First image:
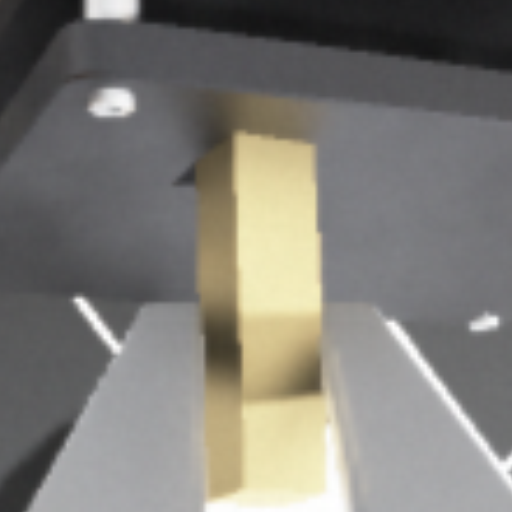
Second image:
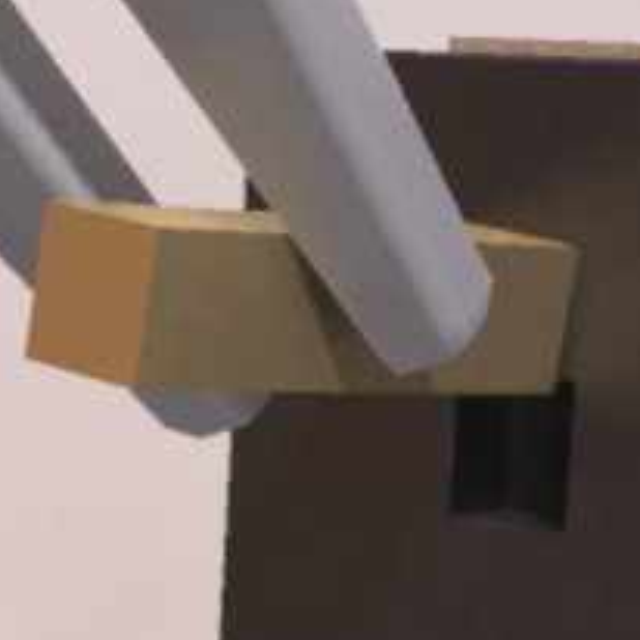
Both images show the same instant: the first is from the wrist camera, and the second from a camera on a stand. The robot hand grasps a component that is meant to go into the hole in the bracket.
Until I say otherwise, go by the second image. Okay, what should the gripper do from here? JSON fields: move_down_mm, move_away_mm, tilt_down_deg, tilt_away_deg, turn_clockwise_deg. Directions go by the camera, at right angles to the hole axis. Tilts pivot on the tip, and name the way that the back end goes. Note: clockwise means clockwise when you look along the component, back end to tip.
{"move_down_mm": 9.1, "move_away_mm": 0.8, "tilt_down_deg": 2, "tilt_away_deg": 0, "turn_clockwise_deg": -6}
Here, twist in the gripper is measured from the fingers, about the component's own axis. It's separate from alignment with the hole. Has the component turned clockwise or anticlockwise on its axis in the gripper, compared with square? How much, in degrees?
clockwise, 25 degrees
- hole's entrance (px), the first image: [228, 175]
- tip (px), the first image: [254, 153]
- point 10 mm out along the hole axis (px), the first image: [229, 262]
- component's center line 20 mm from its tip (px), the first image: [260, 334]
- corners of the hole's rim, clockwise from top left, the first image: [173, 184], [202, 158], [285, 167], [253, 192]
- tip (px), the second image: [509, 307]
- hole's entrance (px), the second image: [508, 449]
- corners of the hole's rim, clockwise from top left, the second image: [455, 367], [573, 381], [562, 533], [445, 514]
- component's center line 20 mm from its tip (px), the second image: [295, 300]
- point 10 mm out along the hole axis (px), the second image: [405, 456]
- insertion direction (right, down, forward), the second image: [0.76, -0.09, 0.64]
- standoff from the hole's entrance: 0.4 mm
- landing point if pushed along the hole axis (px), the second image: [512, 307]
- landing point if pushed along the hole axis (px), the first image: [254, 150]
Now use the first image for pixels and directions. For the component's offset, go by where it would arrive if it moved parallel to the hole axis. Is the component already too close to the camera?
Yes
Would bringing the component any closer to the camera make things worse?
Yes
